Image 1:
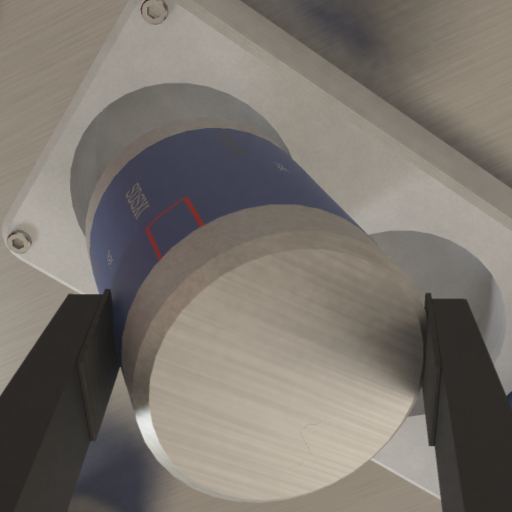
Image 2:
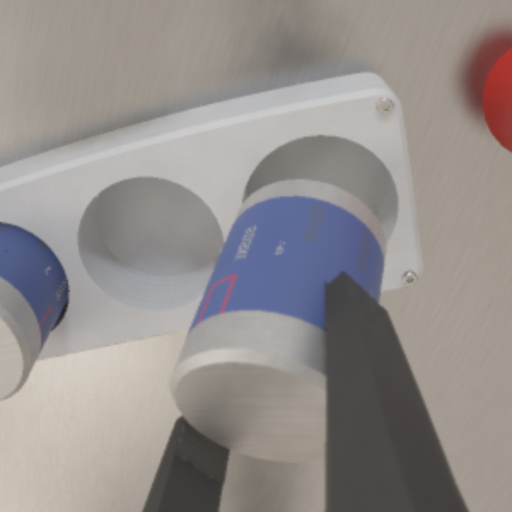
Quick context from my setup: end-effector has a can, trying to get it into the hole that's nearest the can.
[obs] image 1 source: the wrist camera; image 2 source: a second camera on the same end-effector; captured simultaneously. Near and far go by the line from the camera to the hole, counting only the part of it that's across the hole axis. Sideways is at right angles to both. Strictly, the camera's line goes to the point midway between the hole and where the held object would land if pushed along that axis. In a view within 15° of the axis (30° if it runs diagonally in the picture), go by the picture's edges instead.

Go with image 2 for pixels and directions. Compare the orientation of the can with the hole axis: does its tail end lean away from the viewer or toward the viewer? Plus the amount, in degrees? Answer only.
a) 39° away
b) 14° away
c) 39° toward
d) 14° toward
b

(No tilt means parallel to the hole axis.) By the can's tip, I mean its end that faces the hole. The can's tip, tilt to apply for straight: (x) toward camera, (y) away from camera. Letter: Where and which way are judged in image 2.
y

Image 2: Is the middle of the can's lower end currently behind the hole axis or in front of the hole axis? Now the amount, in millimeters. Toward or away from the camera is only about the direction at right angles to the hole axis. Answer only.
behind, 3 mm

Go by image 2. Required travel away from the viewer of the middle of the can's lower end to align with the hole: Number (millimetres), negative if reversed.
-3

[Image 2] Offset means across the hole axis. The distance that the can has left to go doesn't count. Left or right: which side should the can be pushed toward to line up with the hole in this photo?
right

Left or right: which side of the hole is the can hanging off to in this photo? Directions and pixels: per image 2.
left

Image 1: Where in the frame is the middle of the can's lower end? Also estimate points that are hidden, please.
x=199, y=225

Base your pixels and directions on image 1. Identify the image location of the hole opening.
x=185, y=197

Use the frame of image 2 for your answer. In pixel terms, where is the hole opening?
x=320, y=210

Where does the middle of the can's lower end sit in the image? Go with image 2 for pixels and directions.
x=310, y=238

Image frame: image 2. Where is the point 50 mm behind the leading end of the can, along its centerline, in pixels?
x=275, y=366

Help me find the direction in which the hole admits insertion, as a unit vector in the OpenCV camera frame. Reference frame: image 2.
[-0.04, -0.59, 0.80]

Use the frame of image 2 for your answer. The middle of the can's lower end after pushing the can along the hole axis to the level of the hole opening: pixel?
x=308, y=219

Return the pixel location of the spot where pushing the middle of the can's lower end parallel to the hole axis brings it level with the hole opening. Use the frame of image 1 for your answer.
x=208, y=199
